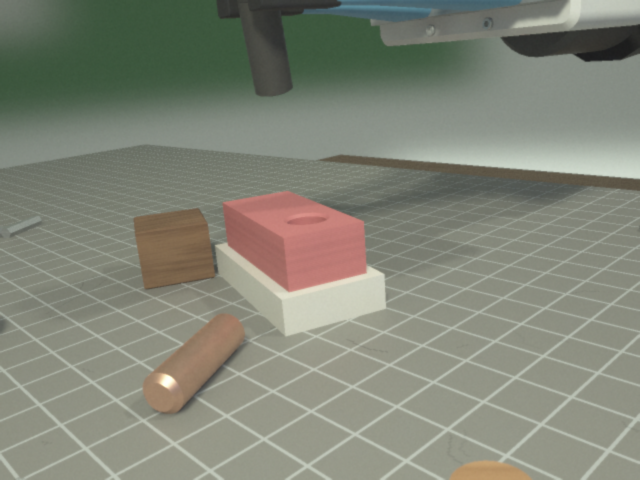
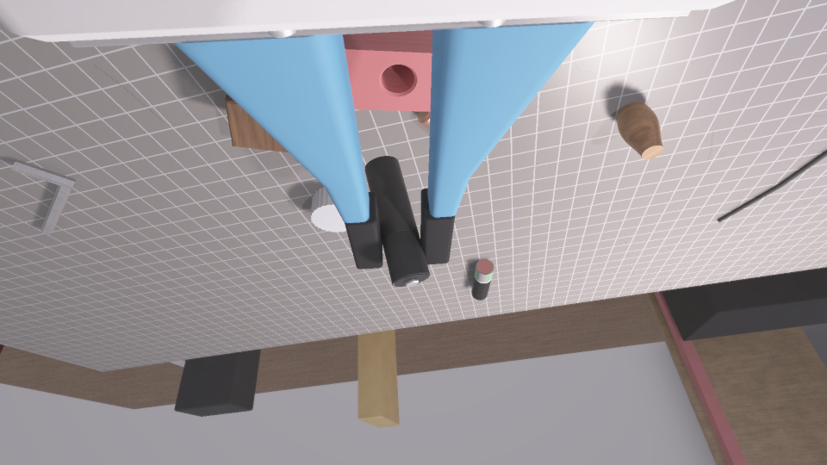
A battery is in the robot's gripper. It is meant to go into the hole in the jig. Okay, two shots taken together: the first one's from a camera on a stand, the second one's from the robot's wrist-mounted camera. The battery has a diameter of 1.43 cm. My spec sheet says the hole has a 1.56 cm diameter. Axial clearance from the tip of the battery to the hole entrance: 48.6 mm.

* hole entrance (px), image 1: x=306, y=218
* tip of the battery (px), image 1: x=274, y=90
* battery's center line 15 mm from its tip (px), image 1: x=266, y=50
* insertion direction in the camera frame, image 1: [0.08, 0.95, 0.30]
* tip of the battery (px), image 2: x=381, y=165
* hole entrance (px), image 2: x=398, y=80
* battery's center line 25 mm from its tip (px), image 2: x=395, y=219
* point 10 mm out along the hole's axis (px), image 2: x=399, y=94
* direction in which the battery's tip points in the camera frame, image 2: [-0.25, -0.90, 0.36]
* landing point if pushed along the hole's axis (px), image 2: x=378, y=88
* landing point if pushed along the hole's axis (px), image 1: x=286, y=216
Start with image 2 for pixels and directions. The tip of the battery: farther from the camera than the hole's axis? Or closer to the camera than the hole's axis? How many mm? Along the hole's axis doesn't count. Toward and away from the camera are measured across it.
3.8 mm farther
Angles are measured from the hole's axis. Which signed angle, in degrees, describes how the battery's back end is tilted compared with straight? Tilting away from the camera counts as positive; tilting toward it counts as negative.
+11°
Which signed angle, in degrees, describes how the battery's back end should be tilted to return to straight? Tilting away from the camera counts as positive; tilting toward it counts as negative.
-11°
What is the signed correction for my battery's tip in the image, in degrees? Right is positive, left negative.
10°
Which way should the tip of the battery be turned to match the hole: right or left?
Right
